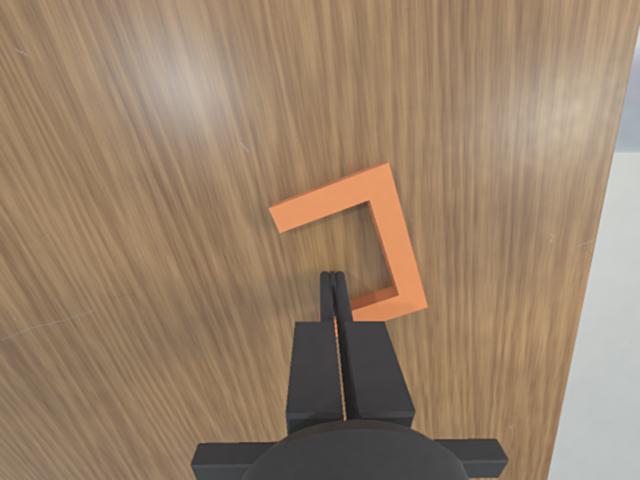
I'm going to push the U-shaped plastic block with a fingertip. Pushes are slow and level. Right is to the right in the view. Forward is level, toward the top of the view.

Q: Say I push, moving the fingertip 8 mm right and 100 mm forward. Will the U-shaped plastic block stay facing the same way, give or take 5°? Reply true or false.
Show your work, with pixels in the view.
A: The push goes from (331, 285) to (351, 105).
In the view, it goes mostly up.
The center of mass is at (366, 253).
The push's line passes left of the center of mass.
Pushing up, left of the center of mass, turns it clockwise.
Answer: false
